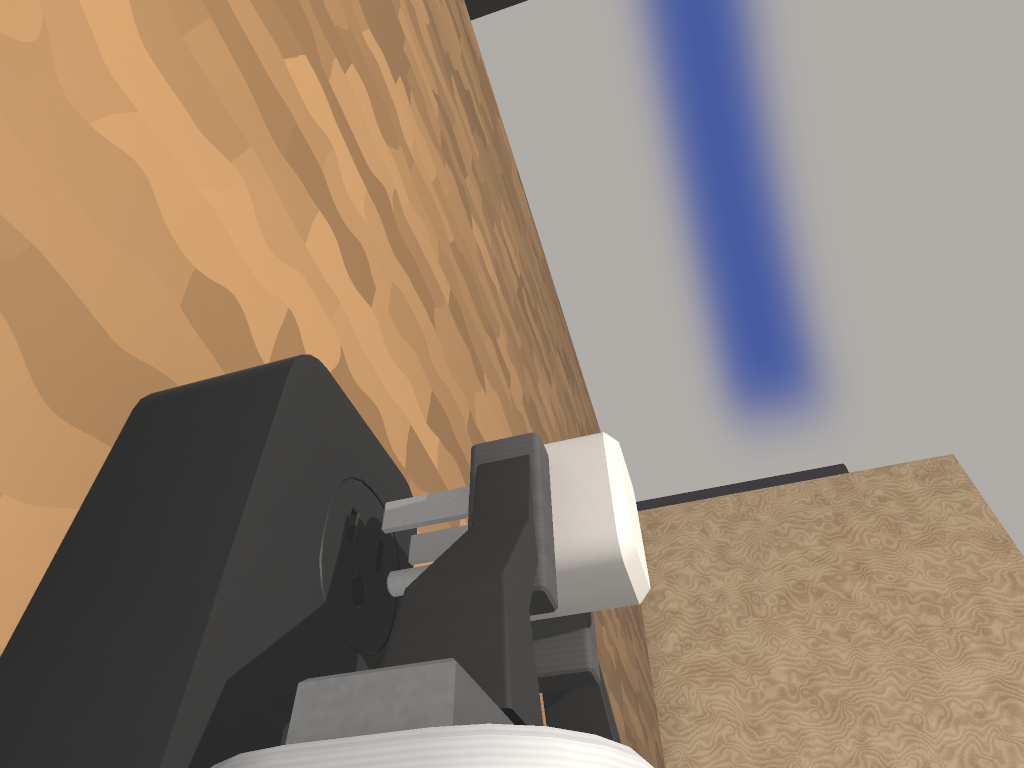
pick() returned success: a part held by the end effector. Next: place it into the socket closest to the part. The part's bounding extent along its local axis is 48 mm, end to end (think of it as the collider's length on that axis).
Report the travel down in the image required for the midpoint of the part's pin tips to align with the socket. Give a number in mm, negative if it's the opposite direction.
0.2
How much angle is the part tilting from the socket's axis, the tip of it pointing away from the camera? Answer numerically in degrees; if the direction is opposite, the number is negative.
0.0
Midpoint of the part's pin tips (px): [394, 557]
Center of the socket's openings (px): [364, 563]
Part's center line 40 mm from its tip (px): [591, 521]
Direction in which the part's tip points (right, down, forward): [-0.95, 0.22, 0.20]
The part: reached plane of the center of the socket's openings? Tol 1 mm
No
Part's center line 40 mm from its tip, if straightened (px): [591, 521]
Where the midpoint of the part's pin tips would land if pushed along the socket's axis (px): [363, 562]
